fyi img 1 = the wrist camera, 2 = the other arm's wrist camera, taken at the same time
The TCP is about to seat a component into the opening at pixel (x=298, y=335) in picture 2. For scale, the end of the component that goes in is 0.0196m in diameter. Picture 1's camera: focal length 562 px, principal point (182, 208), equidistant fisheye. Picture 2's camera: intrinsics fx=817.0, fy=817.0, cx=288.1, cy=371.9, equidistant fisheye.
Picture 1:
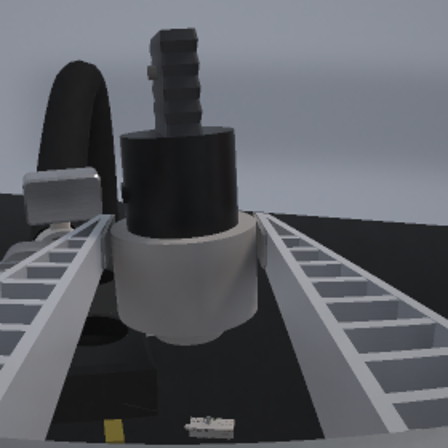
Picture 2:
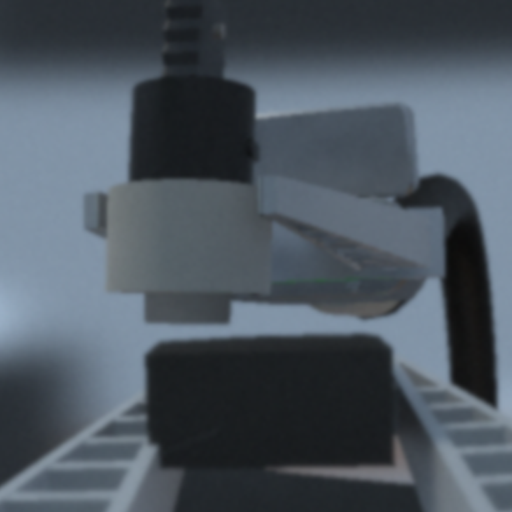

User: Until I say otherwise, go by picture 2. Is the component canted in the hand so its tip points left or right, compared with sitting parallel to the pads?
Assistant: left
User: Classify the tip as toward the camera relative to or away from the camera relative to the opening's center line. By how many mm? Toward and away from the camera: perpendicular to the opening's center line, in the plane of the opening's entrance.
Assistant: 15 mm away
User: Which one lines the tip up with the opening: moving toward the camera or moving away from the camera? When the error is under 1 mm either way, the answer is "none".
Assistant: toward
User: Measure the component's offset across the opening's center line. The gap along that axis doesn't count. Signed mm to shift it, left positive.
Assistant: -24 mm
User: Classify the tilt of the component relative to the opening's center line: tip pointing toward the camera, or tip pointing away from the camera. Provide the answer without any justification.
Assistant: away
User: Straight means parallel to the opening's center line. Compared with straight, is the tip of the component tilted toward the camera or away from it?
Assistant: The tip is tilted 1.8° away from the camera.
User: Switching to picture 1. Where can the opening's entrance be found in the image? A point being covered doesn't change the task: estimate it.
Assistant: (92, 329)
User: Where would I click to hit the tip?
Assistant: (189, 330)
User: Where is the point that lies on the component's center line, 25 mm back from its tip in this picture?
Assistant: (183, 241)
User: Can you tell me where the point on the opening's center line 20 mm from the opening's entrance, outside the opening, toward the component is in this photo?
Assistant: (88, 263)
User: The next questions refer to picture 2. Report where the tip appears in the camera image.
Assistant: (187, 323)
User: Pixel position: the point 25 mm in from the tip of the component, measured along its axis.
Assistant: (189, 212)
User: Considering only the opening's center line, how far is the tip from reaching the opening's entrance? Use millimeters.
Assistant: 3 mm
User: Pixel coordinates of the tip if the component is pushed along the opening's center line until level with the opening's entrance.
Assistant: (187, 337)
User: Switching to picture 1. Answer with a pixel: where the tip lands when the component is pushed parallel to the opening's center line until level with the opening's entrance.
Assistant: (189, 340)
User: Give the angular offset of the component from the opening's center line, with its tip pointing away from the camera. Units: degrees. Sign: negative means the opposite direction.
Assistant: -1.2
